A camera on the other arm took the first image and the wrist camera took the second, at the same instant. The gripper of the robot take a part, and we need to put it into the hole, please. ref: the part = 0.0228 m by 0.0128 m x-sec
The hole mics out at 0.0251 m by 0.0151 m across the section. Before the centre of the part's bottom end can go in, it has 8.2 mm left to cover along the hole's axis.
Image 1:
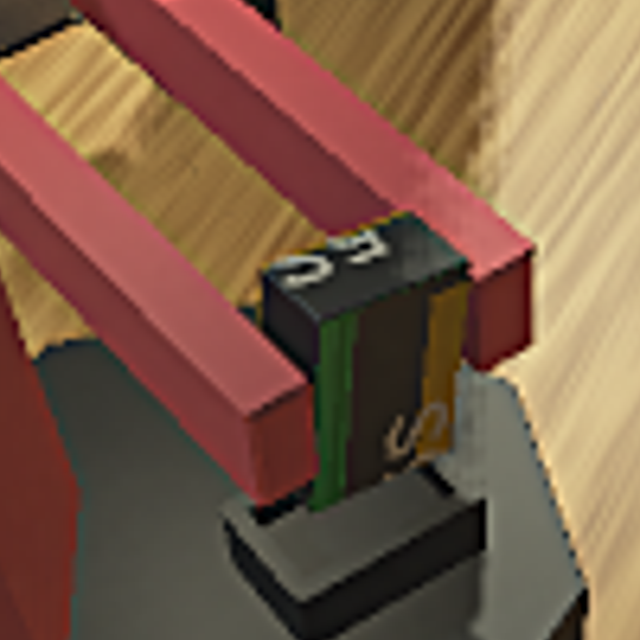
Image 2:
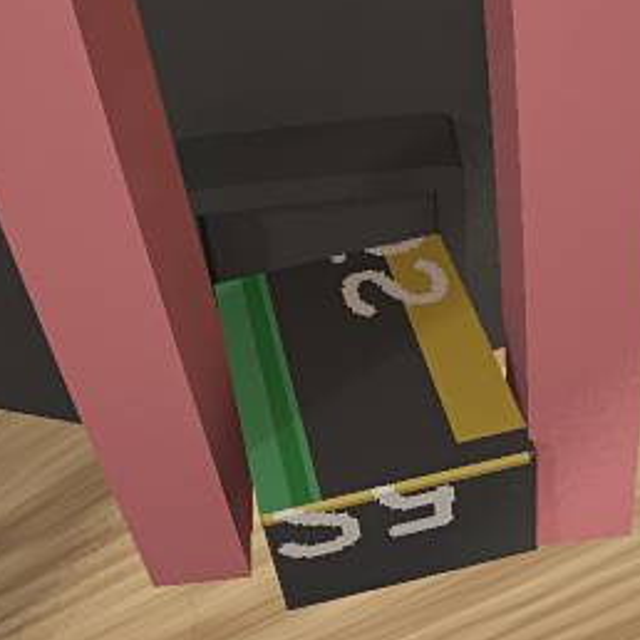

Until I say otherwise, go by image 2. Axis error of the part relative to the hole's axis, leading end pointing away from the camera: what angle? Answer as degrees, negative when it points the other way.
1
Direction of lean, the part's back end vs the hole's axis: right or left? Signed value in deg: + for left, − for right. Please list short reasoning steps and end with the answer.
Leading end at (334, 305)
30 mm back along its center line: (402, 518)
If it were straight, that would be at (343, 527)
The difference has a component of 58.7 px right
At about 11.83 px/mm, that's 58.7 / 11.83 = 5.0 mm
Its back end leans asin(5.0 / 30) = 10° that way, so its leading end points left
Answer: -10
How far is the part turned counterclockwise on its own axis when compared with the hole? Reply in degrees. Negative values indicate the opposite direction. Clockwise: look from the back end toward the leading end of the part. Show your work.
Across its leading end, its midline runs from (226, 331) to (442, 281)
Matched to the hole, that would run from (225, 328) to (442, 285)
So it's rolled about 2° counterclockwise
Answer: 2
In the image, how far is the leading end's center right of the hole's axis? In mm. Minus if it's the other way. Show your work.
Leading end at (334, 305), hole at (323, 259)
Gap along the axis ≈ 8.2 mm
Pushed straight in, it lands at (333, 258)
Its miss has a component of 10.1 px right
Scale that way ≈ 9.29 px/mm
Offset = 10.1 / 9.29 = 1.1 mm
Answer: 1.1
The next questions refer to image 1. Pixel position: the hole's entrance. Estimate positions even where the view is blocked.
(352, 500)
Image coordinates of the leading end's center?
(353, 456)
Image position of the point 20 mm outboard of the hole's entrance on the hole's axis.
(338, 399)
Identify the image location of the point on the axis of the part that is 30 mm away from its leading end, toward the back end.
(365, 276)
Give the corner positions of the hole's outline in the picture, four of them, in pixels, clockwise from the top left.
(246, 510), (395, 426), (458, 490), (305, 578)
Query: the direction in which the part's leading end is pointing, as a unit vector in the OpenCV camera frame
[-0.06, 0.66, 0.74]
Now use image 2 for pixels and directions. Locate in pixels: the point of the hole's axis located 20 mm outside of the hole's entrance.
(326, 383)
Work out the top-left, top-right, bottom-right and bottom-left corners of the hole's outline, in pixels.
(196, 215), (436, 191), (442, 304), (219, 324)
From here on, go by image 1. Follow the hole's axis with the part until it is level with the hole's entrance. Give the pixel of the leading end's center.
(358, 496)
